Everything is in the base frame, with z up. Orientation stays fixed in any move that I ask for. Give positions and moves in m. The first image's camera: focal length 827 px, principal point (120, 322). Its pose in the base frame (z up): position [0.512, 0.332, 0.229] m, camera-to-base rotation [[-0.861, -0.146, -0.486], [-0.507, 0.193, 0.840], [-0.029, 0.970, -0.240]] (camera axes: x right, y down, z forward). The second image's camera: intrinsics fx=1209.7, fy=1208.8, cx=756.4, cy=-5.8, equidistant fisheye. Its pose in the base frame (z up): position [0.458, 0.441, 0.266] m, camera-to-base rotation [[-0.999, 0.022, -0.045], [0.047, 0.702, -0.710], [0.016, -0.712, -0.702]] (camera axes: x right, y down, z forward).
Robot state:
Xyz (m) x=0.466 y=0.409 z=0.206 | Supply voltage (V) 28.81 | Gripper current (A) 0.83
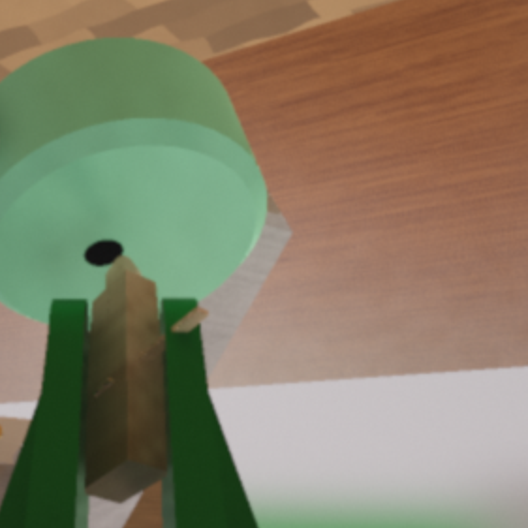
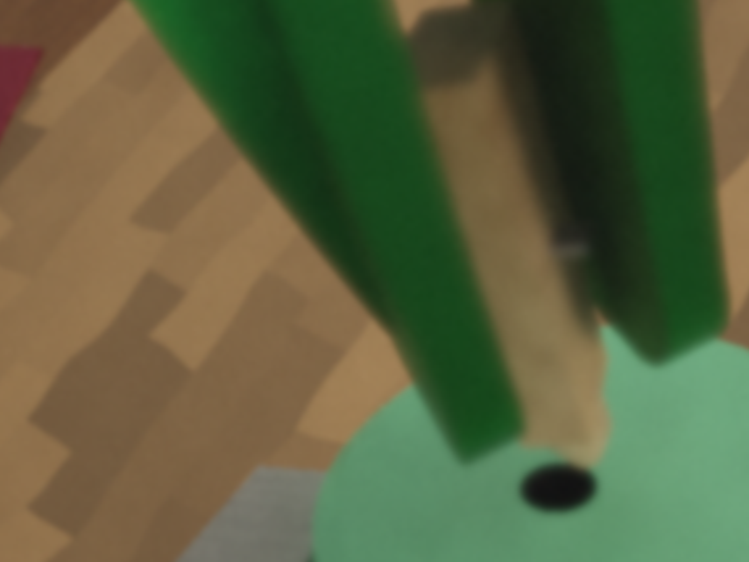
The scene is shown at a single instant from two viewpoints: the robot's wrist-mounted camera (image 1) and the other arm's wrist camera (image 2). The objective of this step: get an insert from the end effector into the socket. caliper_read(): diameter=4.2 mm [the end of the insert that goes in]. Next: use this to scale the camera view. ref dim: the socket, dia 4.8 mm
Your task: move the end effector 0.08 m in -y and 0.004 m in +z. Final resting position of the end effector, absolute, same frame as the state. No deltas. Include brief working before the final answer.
Now at x=0.466 y=0.409 z=0.206
Move by x=0.000 y=-0.080 z=0.004
x: 0.466 + 0.000 = 0.466
y: 0.409 - 0.080 = 0.329
z: 0.206 + 0.004 = 0.210
Final answer: x=0.466 y=0.329 z=0.210
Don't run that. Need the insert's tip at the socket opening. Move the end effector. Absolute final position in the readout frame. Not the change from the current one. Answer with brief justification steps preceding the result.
Now at x=0.466 y=0.409 z=0.206
Move by x=0.002 y=0.002 z=-0.001
x: 0.466 + 0.002 = 0.468
y: 0.409 + 0.002 = 0.411
z: 0.206 - 0.001 = 0.205
Final answer: x=0.468 y=0.411 z=0.205
